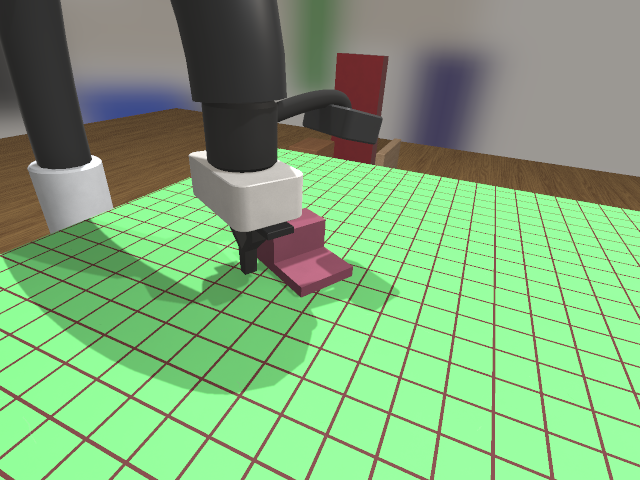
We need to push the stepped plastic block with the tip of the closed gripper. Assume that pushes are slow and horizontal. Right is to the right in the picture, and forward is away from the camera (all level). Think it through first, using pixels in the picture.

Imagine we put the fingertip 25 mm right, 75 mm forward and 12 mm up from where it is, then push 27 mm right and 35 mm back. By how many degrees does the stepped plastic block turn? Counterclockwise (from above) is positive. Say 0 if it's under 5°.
Center of mass: (296, 246)
Path: (284, 223) to (308, 239)
Looking along the push, its line passes 14 mm left of the center of mass.
Pushing on the left turns it clockwise.
Answer: -21
